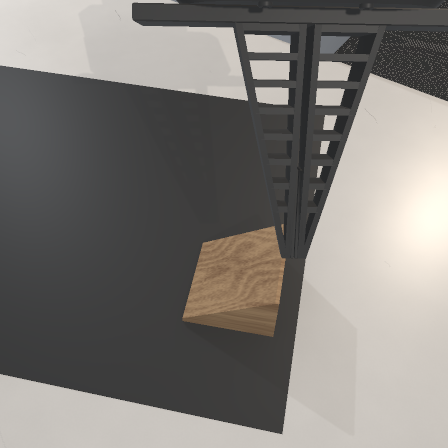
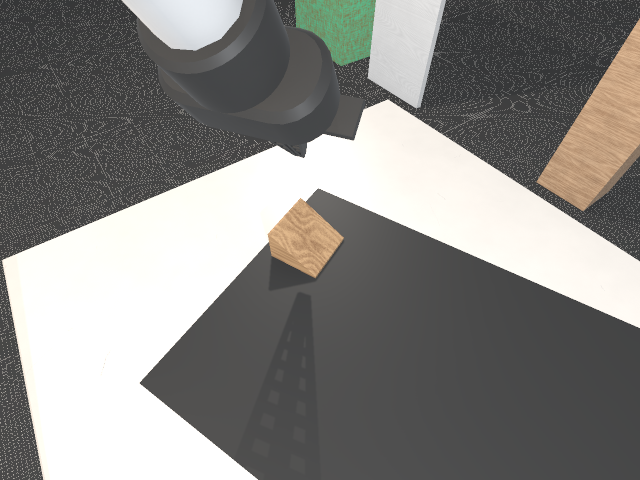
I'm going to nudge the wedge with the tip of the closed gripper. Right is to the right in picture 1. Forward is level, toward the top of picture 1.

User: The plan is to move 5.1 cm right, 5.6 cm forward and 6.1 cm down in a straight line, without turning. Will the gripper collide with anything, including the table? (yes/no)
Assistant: no
